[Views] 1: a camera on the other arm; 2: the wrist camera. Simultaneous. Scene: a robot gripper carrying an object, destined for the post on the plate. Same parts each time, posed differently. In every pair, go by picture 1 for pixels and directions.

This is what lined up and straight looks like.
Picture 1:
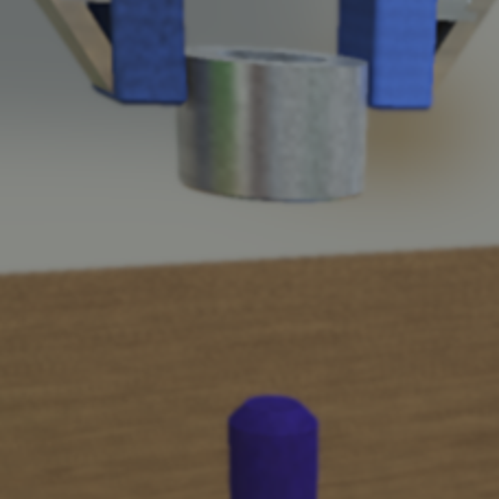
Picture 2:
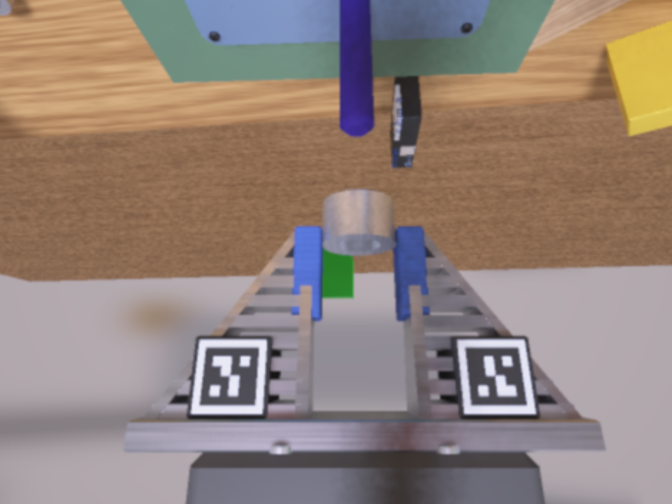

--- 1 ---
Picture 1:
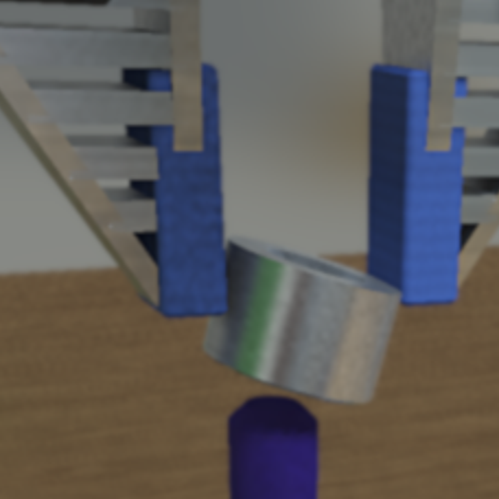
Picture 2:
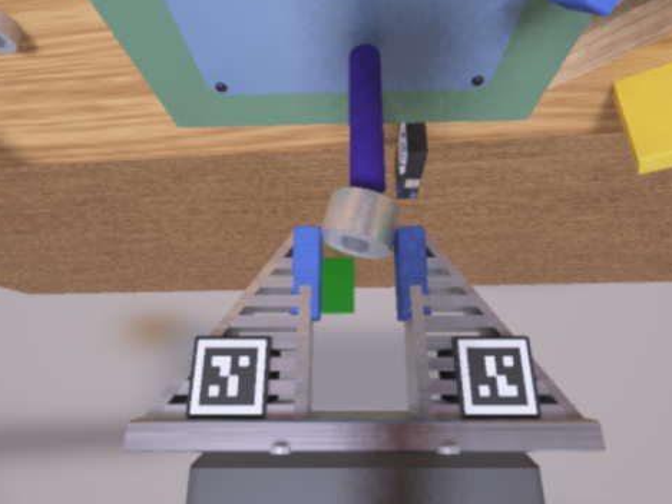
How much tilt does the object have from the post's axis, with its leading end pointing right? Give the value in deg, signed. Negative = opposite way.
-14
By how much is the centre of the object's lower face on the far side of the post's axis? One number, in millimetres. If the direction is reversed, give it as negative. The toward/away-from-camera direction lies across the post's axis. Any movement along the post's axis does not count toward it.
-2
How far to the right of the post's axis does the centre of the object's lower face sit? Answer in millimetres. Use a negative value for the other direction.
2
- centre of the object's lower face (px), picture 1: (288, 374)
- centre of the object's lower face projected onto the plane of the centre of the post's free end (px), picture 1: (288, 410)

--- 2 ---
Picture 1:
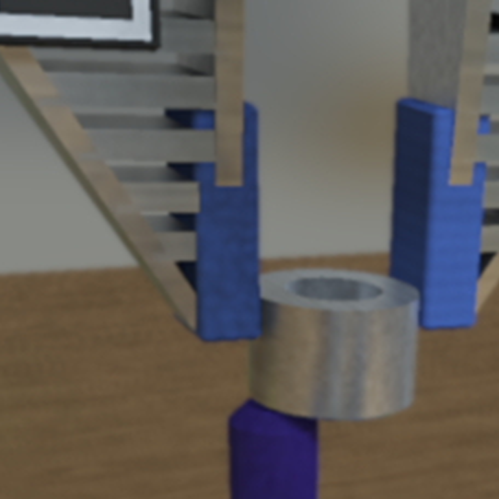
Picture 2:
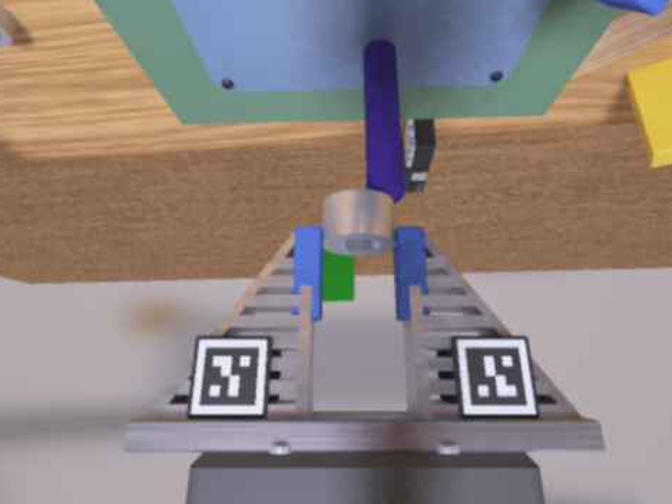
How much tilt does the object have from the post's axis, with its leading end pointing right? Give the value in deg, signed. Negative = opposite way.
0
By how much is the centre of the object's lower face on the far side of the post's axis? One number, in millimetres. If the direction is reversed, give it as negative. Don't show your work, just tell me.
4
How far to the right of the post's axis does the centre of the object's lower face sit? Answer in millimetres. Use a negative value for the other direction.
7
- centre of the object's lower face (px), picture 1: (331, 394)
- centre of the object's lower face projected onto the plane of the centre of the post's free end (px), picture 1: (331, 396)

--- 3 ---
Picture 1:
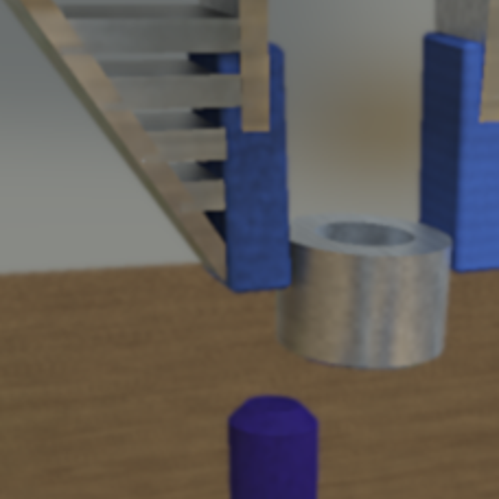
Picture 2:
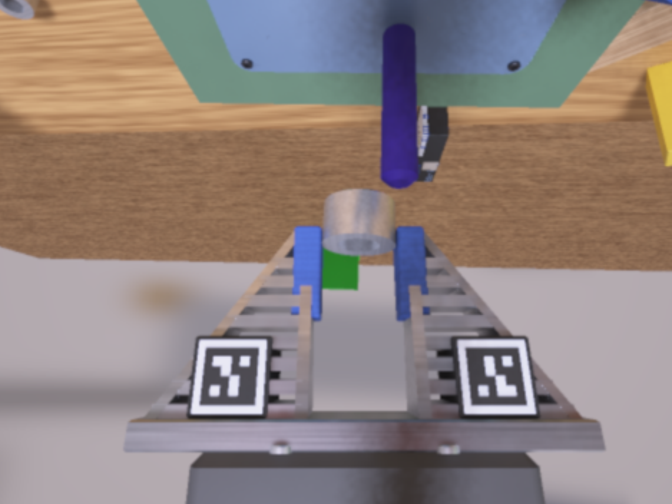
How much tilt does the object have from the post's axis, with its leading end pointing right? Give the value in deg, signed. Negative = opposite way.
-1
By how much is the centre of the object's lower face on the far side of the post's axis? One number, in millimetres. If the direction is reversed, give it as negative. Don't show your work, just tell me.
4
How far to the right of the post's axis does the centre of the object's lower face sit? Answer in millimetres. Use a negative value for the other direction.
10
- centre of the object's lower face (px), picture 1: (360, 342)
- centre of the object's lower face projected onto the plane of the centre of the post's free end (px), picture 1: (358, 395)

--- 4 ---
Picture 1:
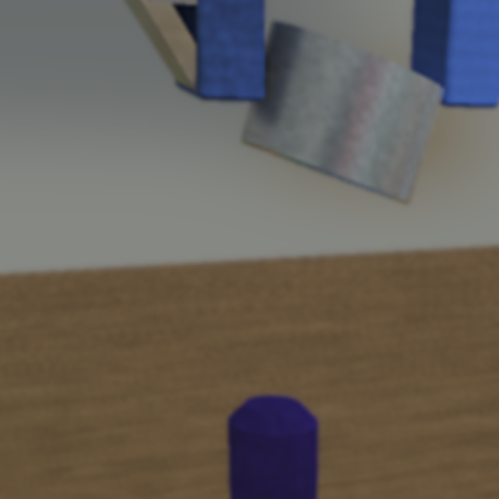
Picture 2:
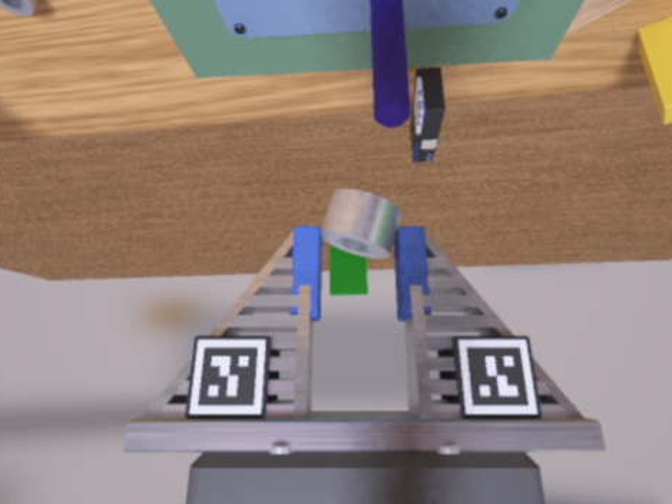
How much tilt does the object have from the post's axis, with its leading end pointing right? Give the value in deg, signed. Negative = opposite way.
-16
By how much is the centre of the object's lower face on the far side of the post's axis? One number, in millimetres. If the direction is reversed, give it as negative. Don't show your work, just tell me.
6
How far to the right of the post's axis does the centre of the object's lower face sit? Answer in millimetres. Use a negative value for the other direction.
6
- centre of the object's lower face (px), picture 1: (325, 174)
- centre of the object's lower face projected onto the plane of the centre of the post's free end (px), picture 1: (322, 388)

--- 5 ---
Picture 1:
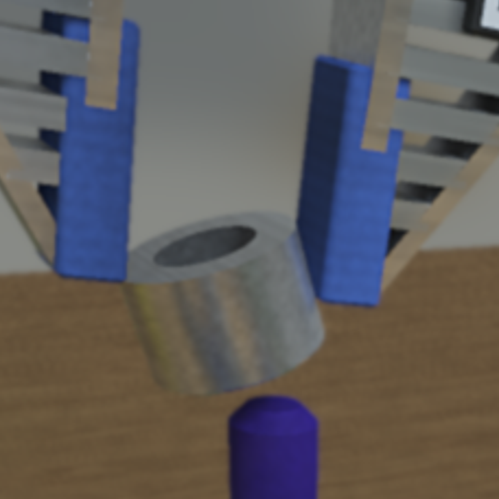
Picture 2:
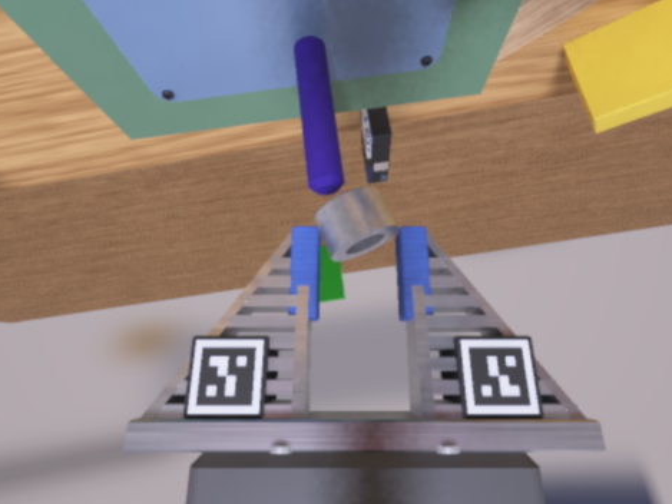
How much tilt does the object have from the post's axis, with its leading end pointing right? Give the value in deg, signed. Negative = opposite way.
16
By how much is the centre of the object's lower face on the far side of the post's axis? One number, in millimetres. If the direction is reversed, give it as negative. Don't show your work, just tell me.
-4
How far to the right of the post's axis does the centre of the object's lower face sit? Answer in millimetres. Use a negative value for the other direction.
-4
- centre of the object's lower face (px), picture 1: (239, 356)
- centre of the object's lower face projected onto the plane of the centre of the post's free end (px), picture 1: (240, 412)
